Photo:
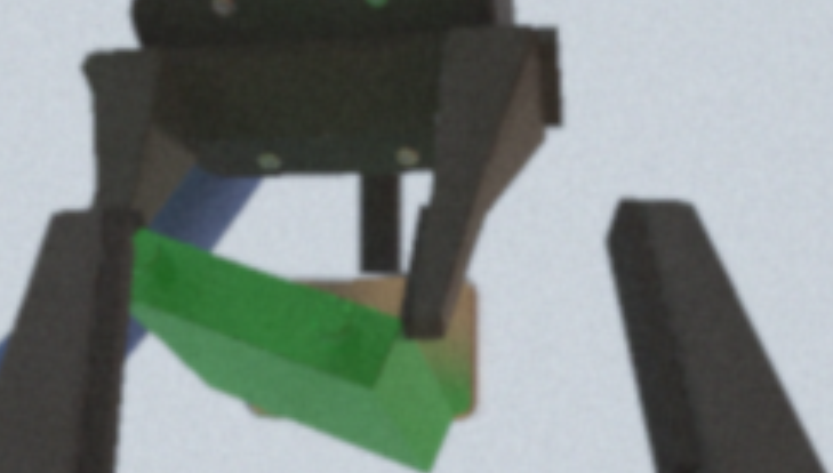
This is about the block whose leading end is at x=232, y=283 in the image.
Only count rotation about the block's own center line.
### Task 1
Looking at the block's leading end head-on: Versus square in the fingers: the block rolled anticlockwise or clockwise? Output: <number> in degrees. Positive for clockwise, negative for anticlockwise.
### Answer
19.3
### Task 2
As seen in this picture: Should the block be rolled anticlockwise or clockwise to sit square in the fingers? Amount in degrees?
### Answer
anticlockwise, 19.3°
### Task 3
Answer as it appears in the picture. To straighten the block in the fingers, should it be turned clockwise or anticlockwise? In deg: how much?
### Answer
anticlockwise, 19.3°
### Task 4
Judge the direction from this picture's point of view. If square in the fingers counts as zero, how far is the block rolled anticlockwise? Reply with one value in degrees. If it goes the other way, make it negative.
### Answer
-19.3
